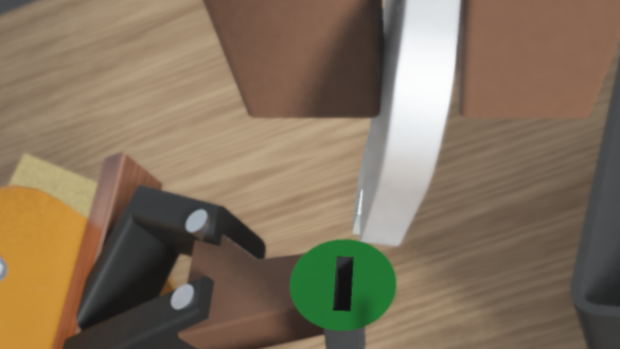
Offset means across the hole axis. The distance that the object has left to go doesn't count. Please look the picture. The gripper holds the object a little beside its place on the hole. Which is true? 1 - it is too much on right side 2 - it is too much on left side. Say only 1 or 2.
1
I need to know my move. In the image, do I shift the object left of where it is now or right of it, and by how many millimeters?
Left of it, 3 mm
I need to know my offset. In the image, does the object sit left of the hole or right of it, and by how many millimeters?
Right of it, 3 mm
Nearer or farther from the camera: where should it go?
nearer
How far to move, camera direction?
3 mm toward the camera.
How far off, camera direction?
3 mm too far from the camera.
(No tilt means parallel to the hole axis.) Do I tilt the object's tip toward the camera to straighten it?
Yes.
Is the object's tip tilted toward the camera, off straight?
No.
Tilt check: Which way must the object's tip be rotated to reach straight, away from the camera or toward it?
The tip must be rotated 18° toward the camera.
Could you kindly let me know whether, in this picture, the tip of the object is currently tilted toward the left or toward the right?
The tip is tilted toward the left.
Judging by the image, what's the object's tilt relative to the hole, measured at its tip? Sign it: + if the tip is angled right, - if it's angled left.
-5°
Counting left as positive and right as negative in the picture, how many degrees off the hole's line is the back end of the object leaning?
-5°
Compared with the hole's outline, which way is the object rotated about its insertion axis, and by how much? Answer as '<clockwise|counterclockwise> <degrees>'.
clockwise 3
